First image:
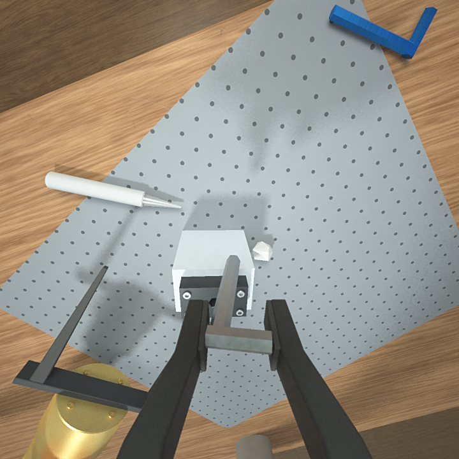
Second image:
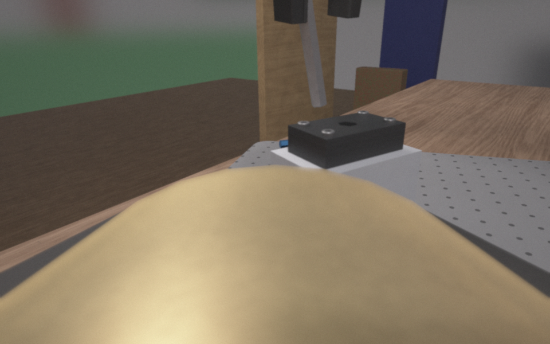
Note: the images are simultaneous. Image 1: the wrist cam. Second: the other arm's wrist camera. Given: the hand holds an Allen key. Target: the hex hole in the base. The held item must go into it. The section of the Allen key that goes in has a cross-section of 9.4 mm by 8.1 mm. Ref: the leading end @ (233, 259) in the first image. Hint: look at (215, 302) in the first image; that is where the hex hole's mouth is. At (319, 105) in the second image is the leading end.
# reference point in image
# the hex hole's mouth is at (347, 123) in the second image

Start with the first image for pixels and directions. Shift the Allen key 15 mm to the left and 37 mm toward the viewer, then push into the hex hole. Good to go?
No. That move goes the wrong way. Tilt the Allen key's back end 11 degrees to the right and 3 degrees away from the viewer, pivoting on its leading end. Move the Allen key 15 mm to the left and 37 mm away from the viewer. Then slide it straight in.

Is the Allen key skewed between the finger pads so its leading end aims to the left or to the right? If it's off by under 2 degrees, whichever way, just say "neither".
right
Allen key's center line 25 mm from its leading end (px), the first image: (229, 282)
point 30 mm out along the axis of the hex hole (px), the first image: (215, 336)
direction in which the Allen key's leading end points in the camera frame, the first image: [0.12, -0.39, 0.91]
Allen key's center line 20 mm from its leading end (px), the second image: (314, 71)
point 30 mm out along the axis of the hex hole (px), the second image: (351, 59)
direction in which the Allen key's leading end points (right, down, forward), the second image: [0.19, 0.88, 0.44]
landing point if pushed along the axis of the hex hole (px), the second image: (319, 106)
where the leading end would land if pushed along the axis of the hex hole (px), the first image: (233, 259)
